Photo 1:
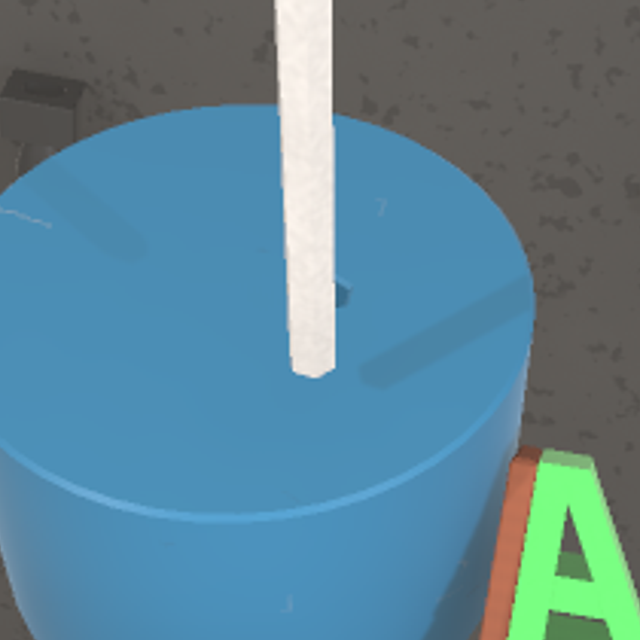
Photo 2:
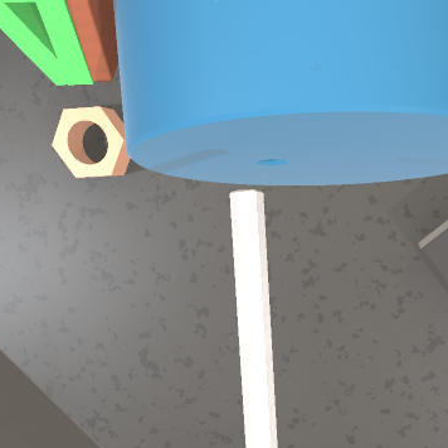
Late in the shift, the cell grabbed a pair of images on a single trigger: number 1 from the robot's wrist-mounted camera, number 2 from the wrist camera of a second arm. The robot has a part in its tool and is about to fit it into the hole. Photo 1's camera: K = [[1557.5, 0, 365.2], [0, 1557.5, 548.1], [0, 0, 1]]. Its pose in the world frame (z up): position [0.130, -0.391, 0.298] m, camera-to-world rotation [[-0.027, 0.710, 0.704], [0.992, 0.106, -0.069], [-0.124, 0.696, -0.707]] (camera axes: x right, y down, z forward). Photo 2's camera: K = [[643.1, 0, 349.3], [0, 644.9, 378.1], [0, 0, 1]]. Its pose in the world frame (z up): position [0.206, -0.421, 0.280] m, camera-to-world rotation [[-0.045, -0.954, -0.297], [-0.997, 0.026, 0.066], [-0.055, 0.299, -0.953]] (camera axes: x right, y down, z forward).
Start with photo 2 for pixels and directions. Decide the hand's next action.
Twist the part 20° clockwise, as seen from its tail end. Shift the part 3 mm to the right and 13 mm away from the viewer. Then push it straight in.
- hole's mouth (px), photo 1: (326, 291)
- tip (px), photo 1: (312, 362)
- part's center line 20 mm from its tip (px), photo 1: (307, 154)
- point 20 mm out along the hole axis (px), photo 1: (323, 95)
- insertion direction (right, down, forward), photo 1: [-0.01, 0.60, 0.80]
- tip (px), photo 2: (246, 191)
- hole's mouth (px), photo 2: (272, 162)
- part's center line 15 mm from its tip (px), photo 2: (254, 322)
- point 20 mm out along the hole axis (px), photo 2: (280, 312)
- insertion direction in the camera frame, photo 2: [-0.04, -0.99, -0.16]
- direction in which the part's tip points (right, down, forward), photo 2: [-0.04, -0.99, -0.16]
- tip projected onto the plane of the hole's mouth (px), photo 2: (243, 142)
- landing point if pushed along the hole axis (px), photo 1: (313, 409)

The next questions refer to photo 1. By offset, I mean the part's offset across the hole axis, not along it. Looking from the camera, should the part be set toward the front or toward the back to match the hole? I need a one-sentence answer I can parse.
It should be set toward the back.

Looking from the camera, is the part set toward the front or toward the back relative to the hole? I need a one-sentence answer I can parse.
It is set toward the front.

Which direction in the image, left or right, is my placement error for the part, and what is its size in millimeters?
Left, 1 mm

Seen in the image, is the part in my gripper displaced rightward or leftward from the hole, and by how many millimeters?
Leftward, 1 mm
